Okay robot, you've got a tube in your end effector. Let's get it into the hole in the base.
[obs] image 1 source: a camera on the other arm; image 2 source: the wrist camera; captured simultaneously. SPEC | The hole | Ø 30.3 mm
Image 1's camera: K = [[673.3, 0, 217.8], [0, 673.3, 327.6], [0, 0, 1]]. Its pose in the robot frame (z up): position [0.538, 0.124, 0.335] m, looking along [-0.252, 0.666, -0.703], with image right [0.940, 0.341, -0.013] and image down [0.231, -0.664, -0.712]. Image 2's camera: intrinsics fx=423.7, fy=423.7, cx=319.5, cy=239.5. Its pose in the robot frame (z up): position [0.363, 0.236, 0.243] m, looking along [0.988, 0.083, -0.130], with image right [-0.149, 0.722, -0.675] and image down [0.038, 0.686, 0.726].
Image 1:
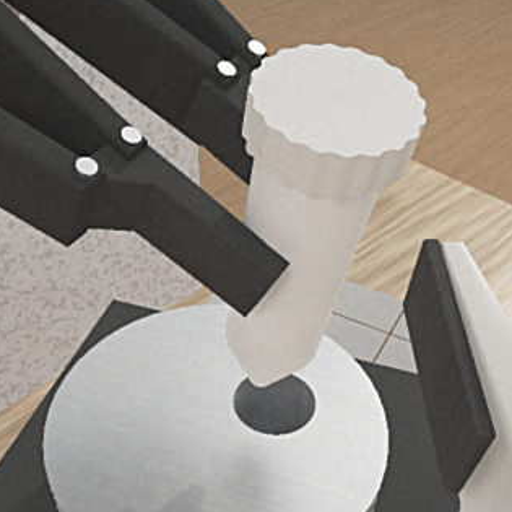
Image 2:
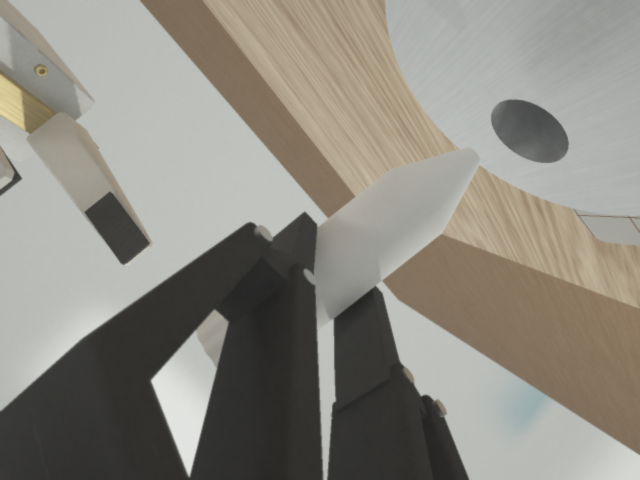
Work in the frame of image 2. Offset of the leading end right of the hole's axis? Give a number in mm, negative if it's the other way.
-8.8
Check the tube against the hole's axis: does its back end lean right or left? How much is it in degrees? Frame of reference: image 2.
10 degrees left
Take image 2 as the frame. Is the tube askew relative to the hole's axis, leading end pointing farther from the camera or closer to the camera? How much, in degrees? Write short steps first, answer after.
If it were straight, the tube would be seen about 61° from end-on
It's seen about 69° from end-on
Its back end leans 69 - 61 = 8° farther from the camera, so its leading end points closer to the camera
Answer: 8 degrees closer
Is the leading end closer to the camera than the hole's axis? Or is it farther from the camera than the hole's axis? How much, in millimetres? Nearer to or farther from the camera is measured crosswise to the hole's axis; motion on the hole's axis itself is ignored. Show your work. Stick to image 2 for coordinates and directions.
Image 2: leading end at (473, 155), hole at (527, 132)
Image 1: leading end at (260, 377), hole at (274, 401)
Let g be the gap along the axis, d the offset away from image 2's camera, and s the offset to the right in image 2
s ≈ -8.8 mm
In image 2 it looks 15.6 mm out along the axis: 0.83 g + 0.56 d + 0.02 s = 15.6
In image 1 it looks -5.1 mm across the axis (right is positive): 1.0 d - 0.02 s = -5.1
Solving: g = 22.6 mm, d = -5.3 mm
Answer: 5.3 mm closer
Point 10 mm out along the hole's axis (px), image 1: (275, 383)
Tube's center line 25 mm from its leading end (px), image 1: (272, 335)
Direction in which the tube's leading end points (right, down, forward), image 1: [-0.09, 0.57, 0.82]
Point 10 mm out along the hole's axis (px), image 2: (510, 151)
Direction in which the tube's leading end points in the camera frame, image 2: [0.78, -0.62, -0.02]
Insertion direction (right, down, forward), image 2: [0.68, -0.73, 0.13]
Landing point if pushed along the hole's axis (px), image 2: (513, 110)
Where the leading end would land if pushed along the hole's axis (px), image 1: (258, 419)
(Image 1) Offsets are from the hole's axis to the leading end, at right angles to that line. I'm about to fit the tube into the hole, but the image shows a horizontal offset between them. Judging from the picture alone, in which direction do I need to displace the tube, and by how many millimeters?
Right, 5.3 mm.
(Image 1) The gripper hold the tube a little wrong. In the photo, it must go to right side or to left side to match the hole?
Right side
